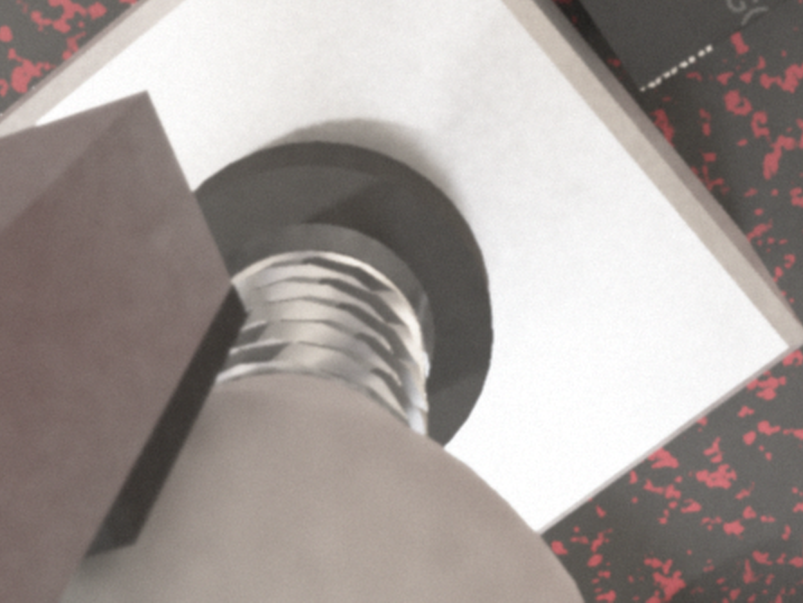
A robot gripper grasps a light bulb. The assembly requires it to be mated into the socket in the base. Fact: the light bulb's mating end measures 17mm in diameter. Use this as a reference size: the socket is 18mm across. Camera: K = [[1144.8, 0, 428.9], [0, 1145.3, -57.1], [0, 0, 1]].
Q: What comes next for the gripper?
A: It's lined up and straight, so guide it straight in.
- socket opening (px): (313, 337)
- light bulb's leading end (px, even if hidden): (312, 350)
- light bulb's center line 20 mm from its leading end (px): (279, 542)
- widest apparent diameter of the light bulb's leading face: 211 px
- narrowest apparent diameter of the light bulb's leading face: 192 px
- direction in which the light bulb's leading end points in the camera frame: [-0.01, -0.19, 0.98]
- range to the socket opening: 9.0 cm
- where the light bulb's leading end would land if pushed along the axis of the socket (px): (314, 337)
